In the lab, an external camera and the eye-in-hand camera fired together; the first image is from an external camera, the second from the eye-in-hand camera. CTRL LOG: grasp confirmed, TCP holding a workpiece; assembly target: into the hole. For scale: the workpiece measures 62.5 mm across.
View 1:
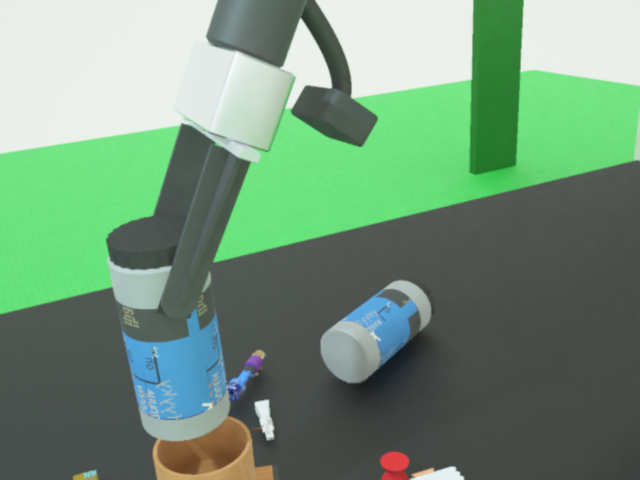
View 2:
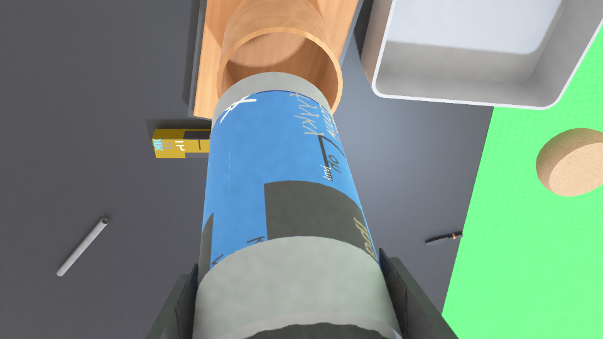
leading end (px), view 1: [186, 413]
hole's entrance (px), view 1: [202, 444]
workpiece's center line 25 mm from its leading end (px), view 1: [181, 385]
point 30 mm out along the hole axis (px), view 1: [197, 409]
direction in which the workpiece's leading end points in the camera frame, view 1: [0.07, 0.91, 0.41]
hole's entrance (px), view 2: [280, 89]
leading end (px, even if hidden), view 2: [272, 124]
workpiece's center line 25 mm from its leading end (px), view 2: [275, 153]
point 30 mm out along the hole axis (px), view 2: [282, 117]
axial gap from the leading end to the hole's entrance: 25 mm
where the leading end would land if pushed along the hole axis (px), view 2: [271, 101]
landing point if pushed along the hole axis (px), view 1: [191, 442]
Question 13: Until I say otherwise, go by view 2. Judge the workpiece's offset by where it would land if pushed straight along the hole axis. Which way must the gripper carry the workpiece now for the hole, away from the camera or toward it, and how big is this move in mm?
Toward the camera, 7 mm.
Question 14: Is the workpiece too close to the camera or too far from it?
Too far
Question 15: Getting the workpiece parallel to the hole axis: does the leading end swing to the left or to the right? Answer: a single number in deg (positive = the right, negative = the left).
1.9
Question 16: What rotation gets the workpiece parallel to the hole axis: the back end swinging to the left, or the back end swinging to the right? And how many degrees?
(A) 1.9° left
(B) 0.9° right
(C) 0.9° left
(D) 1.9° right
A
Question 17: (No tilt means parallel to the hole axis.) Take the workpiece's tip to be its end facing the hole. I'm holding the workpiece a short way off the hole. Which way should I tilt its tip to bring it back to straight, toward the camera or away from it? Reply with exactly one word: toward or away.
away
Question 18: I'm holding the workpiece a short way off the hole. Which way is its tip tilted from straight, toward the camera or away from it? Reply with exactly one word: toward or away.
toward
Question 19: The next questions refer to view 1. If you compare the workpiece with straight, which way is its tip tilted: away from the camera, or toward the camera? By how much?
Away from the camera, 2.1 degrees
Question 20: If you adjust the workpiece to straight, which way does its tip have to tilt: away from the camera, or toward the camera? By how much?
Toward the camera, 2.1 degrees
